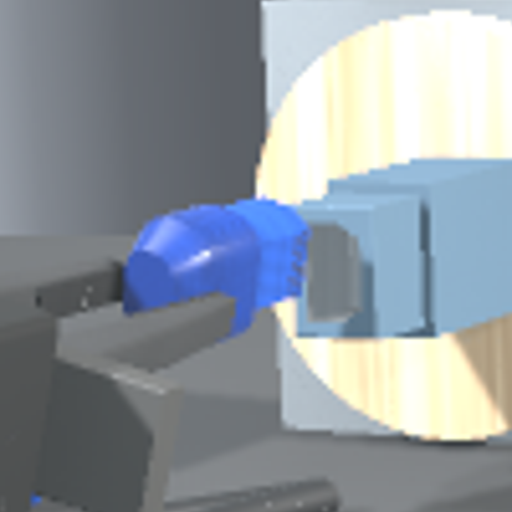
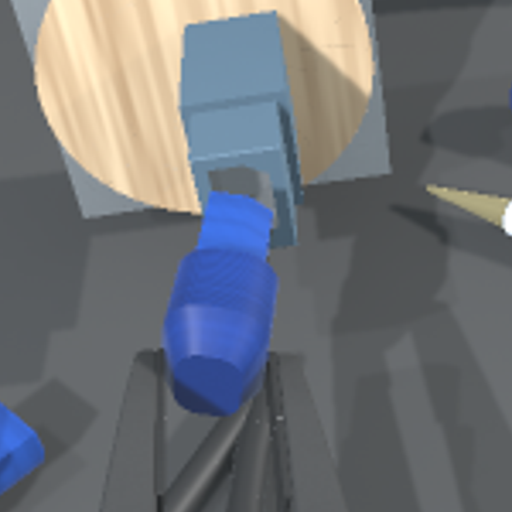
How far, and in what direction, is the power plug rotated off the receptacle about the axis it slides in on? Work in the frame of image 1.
14 degrees clockwise

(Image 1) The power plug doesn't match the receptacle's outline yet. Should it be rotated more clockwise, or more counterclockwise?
It should be rotated more counterclockwise.

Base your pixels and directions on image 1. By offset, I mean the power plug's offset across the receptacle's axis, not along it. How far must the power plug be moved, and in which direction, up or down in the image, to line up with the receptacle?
5.7 mm down

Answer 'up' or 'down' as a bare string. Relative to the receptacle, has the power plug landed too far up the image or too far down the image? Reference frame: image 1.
up

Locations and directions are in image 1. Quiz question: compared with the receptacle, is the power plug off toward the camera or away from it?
Toward it

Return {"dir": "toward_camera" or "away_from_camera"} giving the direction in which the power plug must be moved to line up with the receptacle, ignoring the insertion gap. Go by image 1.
{"dir": "away_from_camera"}

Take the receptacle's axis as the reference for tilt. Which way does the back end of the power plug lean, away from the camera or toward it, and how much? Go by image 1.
Away from the camera, 10 degrees.

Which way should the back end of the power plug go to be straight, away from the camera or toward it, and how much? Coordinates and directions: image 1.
Toward the camera, 10 degrees.
